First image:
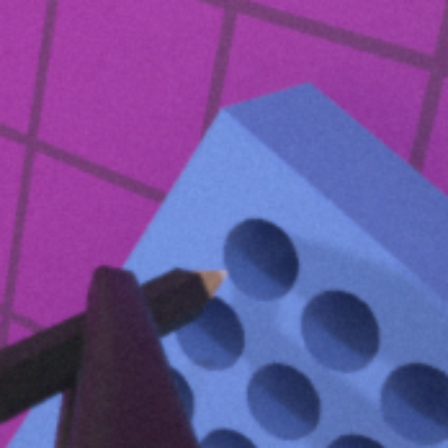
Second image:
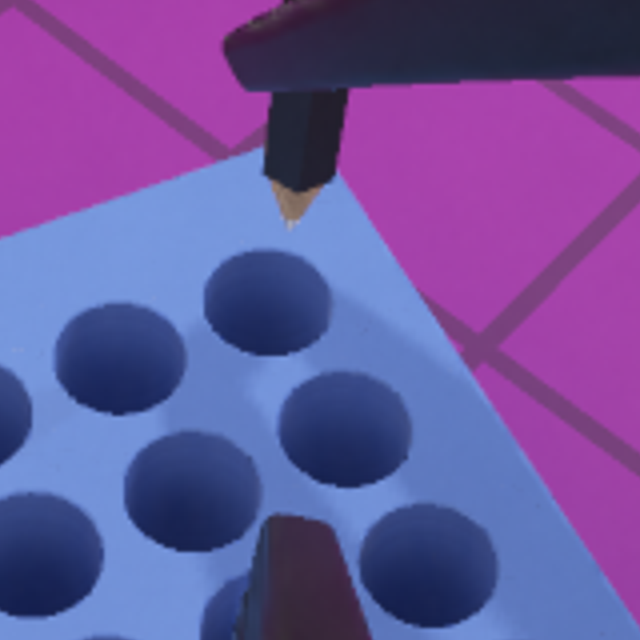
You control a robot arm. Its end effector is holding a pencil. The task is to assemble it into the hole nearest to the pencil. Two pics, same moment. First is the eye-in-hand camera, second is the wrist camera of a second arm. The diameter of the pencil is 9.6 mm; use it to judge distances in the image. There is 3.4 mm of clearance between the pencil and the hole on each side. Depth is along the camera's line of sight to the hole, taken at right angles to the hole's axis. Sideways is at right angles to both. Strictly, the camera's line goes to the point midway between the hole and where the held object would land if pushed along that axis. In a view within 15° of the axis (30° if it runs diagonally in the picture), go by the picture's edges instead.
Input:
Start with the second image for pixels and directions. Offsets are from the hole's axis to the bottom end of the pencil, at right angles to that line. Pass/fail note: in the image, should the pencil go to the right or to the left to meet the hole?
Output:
To the left
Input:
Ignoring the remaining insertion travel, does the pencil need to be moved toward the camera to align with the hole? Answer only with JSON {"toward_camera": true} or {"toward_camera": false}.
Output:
{"toward_camera": true}
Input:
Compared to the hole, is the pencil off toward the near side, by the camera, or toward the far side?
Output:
Toward the far side, 1 mm.
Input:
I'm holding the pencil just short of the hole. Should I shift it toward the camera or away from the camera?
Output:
I should shift it toward the camera.
